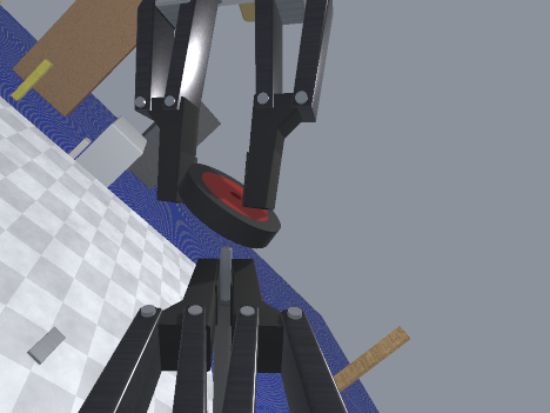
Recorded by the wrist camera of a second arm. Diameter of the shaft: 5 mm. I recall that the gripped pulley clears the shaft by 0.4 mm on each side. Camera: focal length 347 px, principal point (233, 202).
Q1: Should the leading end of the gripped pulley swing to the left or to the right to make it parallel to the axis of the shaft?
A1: Right
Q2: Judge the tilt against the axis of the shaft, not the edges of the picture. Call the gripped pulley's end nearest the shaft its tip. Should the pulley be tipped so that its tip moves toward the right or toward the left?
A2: Its tip should move toward the right.
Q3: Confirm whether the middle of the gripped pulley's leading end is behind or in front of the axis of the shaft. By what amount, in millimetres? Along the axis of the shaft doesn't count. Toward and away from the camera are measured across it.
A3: 1.2 mm behind
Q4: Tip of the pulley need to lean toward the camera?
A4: Yes
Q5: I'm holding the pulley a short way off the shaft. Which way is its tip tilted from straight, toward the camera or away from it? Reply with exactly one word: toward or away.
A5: away
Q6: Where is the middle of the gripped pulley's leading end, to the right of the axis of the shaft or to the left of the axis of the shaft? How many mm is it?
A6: 1.3 mm left
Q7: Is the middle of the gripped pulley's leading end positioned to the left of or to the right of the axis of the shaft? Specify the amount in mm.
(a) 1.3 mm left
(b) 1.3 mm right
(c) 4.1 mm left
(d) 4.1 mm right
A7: a
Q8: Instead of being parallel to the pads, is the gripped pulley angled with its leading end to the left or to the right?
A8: Left
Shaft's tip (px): (226, 247)
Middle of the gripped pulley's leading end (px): (223, 213)
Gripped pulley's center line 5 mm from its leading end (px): (230, 204)
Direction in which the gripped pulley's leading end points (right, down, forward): [-0.55, 0.78, 0.30]
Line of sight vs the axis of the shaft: 74 degrees
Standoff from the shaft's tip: 15.3 mm
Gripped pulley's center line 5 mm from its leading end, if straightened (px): (223, 201)
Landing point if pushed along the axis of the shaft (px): (223, 246)
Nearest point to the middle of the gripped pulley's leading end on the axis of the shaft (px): (226, 213)
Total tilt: 34 degrees
